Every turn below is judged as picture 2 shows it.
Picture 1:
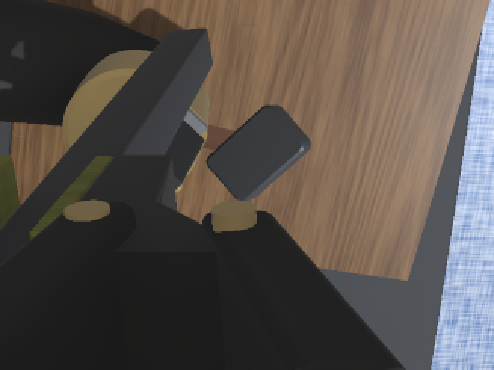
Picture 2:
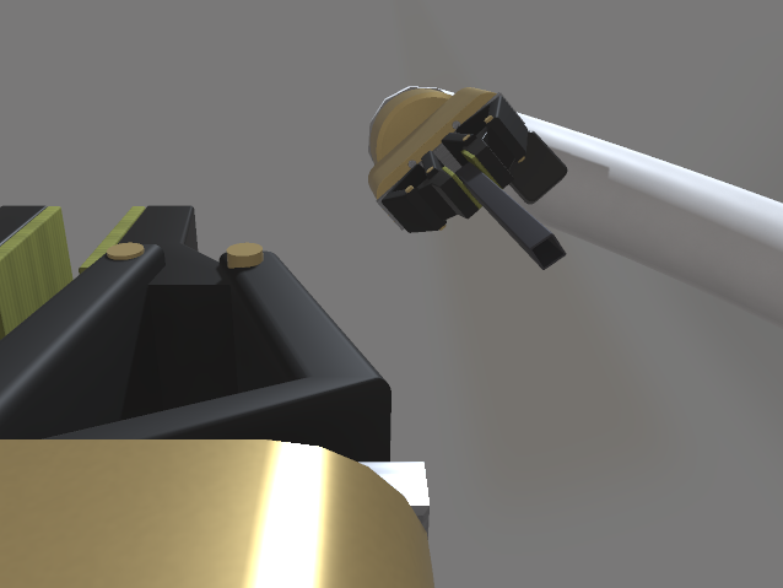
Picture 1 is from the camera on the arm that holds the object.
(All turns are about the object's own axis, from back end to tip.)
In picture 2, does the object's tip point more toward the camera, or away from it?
Toward
